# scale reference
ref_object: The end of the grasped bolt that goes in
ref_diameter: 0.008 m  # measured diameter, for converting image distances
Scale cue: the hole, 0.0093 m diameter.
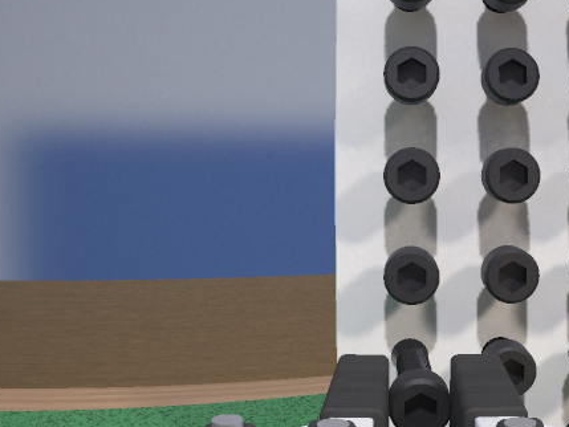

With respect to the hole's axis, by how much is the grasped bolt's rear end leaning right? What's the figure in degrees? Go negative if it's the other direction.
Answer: 1
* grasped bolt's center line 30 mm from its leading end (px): [419, 399]
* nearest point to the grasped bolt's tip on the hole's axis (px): [410, 359]
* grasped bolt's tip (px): [412, 360]
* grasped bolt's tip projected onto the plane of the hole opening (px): [412, 357]
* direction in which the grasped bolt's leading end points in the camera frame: [-0.03, 0.00, 1.00]
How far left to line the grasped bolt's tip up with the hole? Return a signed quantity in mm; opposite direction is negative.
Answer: 0.5
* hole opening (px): [409, 356]
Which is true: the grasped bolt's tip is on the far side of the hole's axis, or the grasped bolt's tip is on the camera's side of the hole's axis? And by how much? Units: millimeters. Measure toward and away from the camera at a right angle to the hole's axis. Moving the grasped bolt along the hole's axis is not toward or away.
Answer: far side, 0.4 mm
